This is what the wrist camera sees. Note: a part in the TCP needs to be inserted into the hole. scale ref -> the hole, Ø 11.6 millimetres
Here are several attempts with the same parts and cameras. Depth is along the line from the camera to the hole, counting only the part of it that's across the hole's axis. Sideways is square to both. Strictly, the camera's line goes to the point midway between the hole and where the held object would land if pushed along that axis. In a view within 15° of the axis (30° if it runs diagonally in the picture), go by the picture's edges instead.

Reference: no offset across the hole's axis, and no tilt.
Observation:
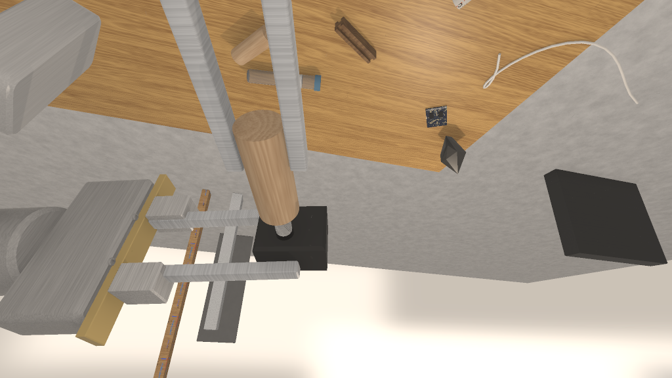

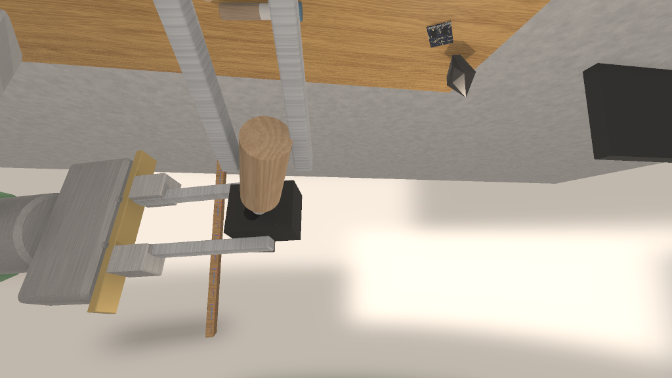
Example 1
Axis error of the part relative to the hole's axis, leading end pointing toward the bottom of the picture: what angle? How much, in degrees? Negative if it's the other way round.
0
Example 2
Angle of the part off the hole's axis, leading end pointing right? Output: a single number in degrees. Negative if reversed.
-21
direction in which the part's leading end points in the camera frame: [-0.26, 0.43, 0.87]

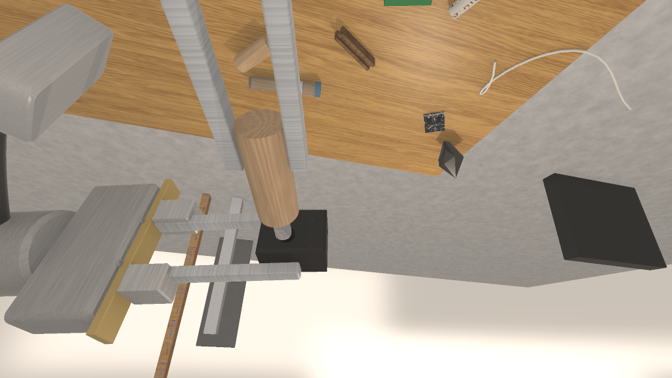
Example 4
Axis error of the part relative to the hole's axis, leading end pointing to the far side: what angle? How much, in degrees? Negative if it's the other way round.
-2
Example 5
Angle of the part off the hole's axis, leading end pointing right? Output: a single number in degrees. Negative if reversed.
-1
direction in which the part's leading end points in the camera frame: [0.00, 0.70, 0.71]

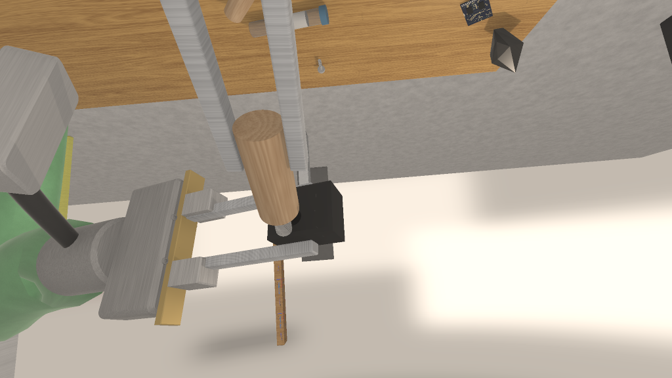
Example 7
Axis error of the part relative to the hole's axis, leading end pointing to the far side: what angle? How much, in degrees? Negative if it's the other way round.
4
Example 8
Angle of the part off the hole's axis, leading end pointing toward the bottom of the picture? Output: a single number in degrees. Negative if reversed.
23
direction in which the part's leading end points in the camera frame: [0.01, 0.67, 0.74]
